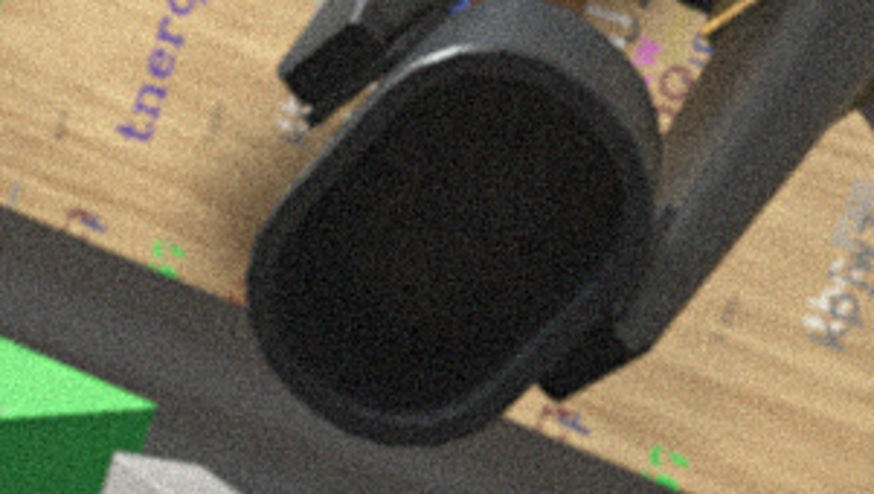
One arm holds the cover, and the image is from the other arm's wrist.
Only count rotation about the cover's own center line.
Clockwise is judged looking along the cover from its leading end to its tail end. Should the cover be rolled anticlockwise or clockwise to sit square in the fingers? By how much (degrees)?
8° clockwise

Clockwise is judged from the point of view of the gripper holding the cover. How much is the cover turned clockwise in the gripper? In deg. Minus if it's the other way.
8

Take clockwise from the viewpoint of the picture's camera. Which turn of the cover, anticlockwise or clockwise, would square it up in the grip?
Clockwise

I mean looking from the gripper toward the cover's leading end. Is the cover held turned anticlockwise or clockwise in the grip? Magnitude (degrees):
8° clockwise
